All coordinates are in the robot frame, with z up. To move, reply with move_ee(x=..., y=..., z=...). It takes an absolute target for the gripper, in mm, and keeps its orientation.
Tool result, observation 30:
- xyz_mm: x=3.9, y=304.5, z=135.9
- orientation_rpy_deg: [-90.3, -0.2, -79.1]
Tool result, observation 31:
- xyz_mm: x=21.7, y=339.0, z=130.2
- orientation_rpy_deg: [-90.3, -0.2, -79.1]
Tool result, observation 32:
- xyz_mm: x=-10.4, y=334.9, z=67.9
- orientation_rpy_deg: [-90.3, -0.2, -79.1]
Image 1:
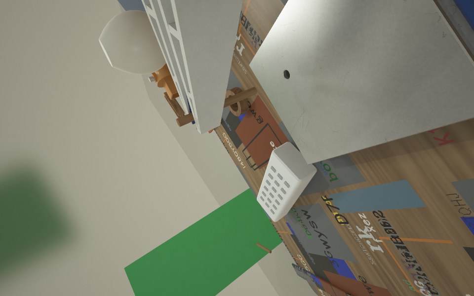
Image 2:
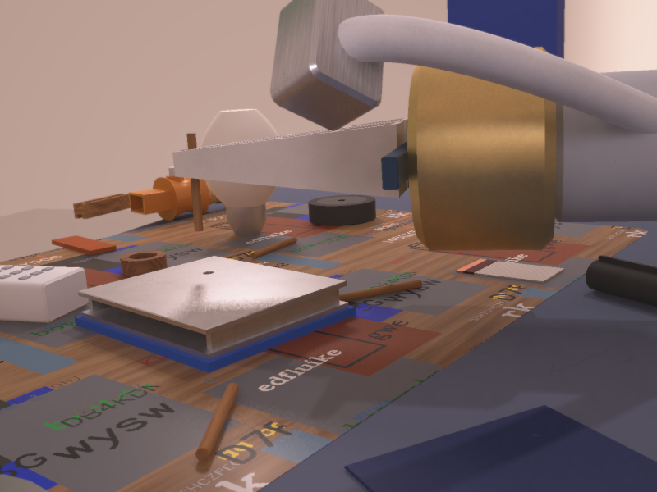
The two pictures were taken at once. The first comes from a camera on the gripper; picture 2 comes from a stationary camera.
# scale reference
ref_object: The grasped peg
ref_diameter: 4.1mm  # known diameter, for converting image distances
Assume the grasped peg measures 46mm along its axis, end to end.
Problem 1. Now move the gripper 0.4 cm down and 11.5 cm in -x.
move_ee(x=-125.4, y=334.9, z=63.9)

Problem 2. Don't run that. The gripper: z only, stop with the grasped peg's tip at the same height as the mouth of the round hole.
move_ee(x=-10.4, y=334.9, z=48.2)

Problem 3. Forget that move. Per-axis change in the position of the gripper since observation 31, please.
x=-32.1, y=-4.1, z=-62.3

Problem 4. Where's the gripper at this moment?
x=-10.4, y=334.9, z=67.9
